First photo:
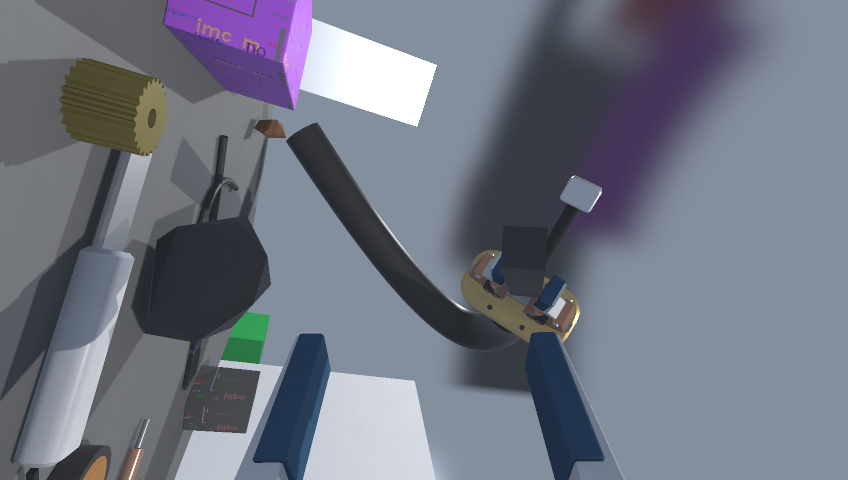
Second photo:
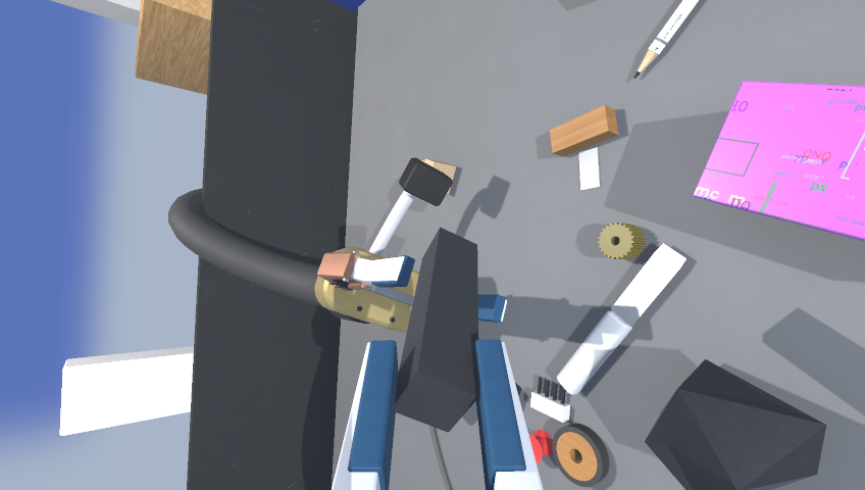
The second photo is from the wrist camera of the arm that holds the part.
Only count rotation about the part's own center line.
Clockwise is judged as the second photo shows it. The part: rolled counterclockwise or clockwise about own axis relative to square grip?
clockwise
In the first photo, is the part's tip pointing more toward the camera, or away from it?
toward
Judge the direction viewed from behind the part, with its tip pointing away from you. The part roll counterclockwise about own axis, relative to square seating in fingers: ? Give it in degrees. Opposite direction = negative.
-26
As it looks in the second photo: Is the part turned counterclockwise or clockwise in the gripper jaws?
clockwise
